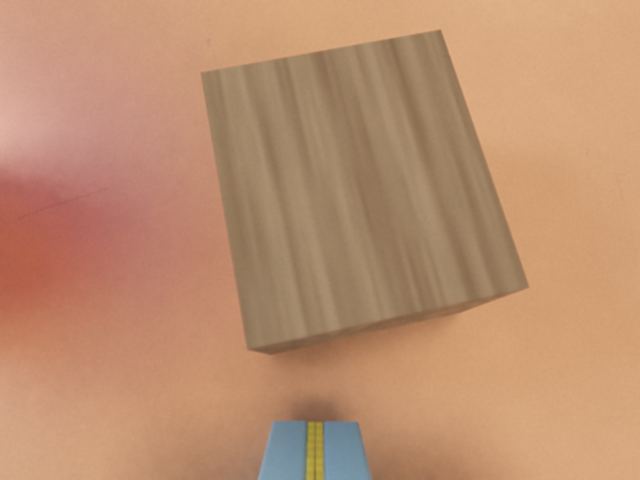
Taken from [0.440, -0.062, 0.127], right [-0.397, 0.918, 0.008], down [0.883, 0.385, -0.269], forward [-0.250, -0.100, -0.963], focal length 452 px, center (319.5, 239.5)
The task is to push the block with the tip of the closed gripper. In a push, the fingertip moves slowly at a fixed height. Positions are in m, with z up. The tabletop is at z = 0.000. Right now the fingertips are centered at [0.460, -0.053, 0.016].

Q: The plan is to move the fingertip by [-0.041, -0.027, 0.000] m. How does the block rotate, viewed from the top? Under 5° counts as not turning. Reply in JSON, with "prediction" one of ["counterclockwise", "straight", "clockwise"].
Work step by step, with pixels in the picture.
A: The push goes from [315, 465] to [282, 254].
In the picture, it goes mostly up.
The center of mass is at [347, 208]. Projected to the push's height, it's at [345, 215].
The push's line passes left of the center of mass.
Pushing up, left of the center of mass, turns it clockwise.
Answer: {"prediction": "clockwise"}
